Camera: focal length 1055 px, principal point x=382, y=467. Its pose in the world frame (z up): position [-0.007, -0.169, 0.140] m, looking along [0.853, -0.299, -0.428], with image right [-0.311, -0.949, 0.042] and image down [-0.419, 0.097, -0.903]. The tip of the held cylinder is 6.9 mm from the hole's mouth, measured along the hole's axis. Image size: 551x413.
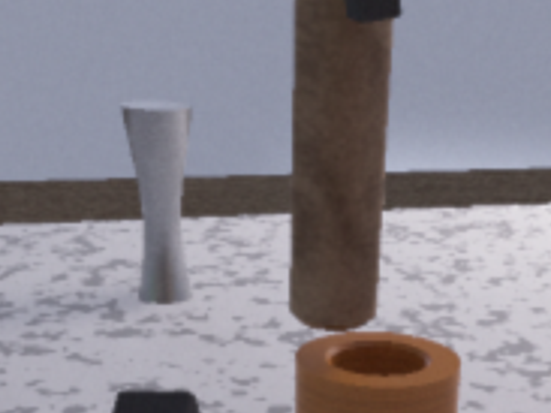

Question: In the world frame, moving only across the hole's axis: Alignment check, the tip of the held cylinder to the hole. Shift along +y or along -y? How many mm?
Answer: 9 mm -y

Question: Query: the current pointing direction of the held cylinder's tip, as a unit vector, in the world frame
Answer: [0.05, 0.00, -1.00]

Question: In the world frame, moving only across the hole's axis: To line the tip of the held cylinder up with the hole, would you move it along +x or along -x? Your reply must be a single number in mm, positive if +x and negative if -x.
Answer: -8

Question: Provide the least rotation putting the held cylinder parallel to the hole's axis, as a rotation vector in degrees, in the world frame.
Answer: [0, 3, 0]

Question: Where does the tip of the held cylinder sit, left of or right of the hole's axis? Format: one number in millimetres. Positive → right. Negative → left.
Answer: -10

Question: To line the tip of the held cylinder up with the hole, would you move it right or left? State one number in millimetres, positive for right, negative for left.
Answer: 10

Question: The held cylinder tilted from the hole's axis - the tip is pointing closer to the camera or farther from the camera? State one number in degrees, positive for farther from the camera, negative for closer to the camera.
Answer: 3

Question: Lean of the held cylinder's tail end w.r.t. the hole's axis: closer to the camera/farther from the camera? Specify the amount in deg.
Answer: 3° closer

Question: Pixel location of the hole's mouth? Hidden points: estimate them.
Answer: x=378, y=357

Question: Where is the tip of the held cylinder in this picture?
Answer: x=332, y=319

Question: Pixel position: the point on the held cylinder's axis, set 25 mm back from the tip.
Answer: x=336, y=206

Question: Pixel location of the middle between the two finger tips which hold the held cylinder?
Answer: x=351, y=9

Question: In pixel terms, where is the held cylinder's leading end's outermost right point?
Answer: x=367, y=320

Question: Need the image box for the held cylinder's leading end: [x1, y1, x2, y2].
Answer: [298, 307, 367, 331]

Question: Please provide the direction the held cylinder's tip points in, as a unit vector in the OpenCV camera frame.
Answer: [-0.06, 0.88, 0.47]

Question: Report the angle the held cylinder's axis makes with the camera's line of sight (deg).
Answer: 70

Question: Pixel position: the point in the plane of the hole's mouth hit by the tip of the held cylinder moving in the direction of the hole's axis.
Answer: x=332, y=348

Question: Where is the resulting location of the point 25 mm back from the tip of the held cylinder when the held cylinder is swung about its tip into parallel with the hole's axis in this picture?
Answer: x=335, y=205
